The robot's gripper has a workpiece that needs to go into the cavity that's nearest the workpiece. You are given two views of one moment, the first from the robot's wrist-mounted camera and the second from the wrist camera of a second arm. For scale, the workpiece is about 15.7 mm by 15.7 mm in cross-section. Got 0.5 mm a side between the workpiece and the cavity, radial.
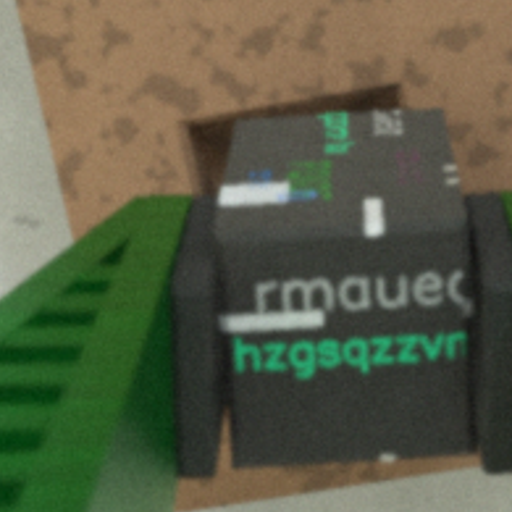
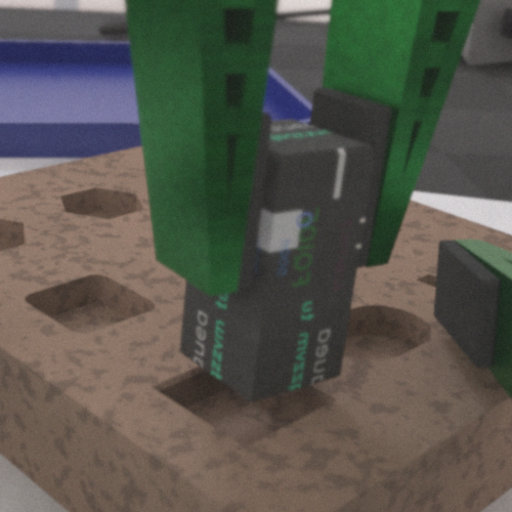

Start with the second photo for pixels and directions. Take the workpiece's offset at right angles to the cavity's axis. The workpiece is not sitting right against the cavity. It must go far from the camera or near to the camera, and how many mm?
Near to the camera, by 2.5 mm.
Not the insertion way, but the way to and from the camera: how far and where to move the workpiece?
2.5 mm closer to the camera
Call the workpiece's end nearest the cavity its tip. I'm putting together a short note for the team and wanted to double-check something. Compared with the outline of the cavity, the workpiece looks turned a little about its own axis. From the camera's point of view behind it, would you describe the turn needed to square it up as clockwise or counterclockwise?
Counterclockwise
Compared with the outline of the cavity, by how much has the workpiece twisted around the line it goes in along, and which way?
Clockwise, 7°.
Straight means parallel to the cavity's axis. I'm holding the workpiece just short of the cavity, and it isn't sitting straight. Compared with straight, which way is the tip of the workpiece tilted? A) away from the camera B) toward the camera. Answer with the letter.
B
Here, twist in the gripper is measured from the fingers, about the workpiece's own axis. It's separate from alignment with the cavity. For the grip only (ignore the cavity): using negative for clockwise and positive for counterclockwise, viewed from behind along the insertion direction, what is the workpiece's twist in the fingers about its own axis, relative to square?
3°
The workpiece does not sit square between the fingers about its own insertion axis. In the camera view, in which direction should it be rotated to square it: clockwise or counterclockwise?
Clockwise
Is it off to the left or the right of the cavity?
right
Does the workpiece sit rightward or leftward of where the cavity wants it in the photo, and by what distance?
Rightward, 1.7 mm
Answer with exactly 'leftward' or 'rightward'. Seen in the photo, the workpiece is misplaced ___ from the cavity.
rightward
